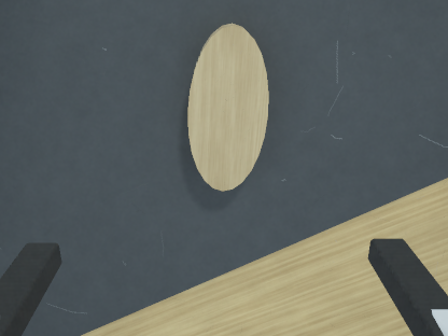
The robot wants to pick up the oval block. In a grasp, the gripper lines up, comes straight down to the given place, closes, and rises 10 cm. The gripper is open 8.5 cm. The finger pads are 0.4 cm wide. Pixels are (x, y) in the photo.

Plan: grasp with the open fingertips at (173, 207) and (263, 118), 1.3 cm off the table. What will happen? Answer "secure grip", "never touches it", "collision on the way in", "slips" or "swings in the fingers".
collision on the way in
